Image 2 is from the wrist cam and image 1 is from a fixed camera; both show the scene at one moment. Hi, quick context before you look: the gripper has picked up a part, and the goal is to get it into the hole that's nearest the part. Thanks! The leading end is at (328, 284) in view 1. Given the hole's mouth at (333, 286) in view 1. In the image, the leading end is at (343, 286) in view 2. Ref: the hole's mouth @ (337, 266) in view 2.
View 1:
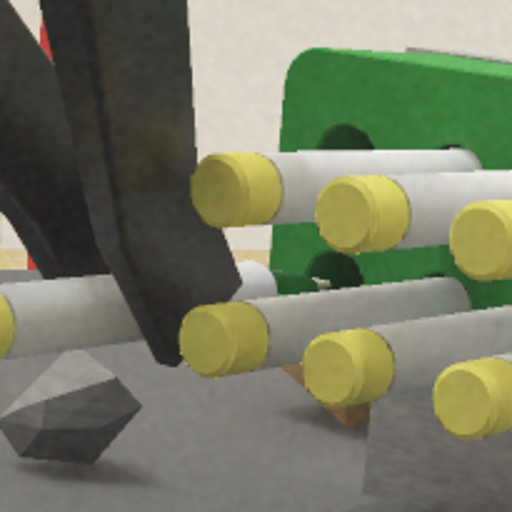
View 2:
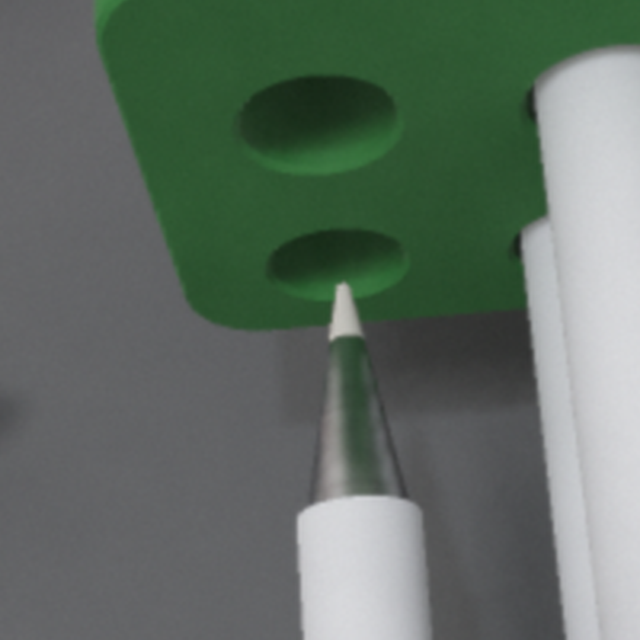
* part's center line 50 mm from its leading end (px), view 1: (169, 302)
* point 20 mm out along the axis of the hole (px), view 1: (275, 293)
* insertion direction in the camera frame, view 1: [0.46, -0.16, 0.88]
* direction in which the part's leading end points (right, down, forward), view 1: [0.46, -0.16, 0.88]
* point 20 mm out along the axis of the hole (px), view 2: (349, 443)
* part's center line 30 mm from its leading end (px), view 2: (362, 561)
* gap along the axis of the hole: 2.8 mm
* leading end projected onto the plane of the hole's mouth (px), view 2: (341, 262)
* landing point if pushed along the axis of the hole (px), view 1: (335, 283)
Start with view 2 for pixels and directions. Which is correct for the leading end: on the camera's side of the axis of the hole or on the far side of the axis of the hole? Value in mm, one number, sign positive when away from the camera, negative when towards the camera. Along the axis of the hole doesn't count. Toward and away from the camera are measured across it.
-0.7
